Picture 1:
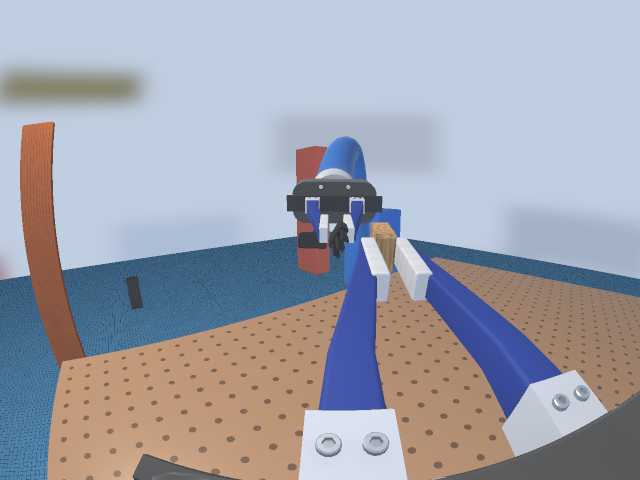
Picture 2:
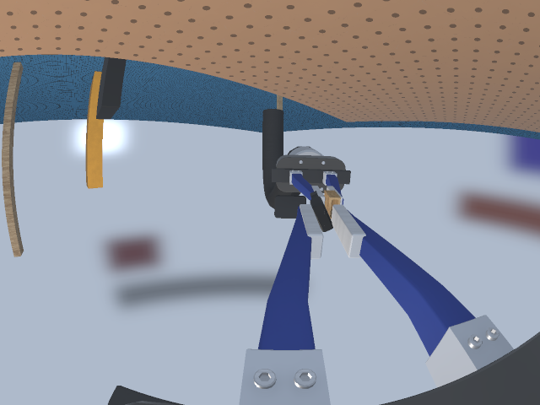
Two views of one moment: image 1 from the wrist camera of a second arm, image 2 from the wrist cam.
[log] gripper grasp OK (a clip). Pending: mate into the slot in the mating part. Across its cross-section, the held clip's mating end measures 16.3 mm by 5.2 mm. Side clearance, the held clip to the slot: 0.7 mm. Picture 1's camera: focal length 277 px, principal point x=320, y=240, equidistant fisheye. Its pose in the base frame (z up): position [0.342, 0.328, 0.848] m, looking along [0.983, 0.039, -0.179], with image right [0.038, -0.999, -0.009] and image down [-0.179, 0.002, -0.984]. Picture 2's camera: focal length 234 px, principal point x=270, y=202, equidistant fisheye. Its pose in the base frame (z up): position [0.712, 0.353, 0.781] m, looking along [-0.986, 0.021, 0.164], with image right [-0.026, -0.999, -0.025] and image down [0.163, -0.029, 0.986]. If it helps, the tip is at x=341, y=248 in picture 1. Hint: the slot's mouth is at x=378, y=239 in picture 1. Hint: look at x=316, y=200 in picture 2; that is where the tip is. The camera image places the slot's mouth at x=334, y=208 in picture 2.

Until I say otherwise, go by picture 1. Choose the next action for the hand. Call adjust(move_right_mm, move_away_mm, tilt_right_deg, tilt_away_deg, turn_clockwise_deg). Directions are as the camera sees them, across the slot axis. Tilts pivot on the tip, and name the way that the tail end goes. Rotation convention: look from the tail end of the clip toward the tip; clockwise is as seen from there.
adjust(25.1, -9.1, 2, 2, 28)

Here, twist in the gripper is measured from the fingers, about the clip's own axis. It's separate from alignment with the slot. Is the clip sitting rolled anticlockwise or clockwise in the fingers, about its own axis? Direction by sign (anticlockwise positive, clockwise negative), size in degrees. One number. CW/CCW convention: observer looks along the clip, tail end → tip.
28
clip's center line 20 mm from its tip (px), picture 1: x=338, y=238
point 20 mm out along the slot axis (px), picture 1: x=373, y=229
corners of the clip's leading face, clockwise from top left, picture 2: x=309, y=193, x=316, y=190, x=323, y=206, x=317, y=209
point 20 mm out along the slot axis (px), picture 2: x=339, y=217
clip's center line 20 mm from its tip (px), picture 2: x=320, y=209
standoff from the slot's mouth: 24.9 mm
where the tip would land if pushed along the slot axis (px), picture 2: x=312, y=191
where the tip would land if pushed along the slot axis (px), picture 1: x=342, y=263

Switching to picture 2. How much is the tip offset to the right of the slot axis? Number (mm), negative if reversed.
-21.3

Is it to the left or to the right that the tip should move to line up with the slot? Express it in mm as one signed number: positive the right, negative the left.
21.3
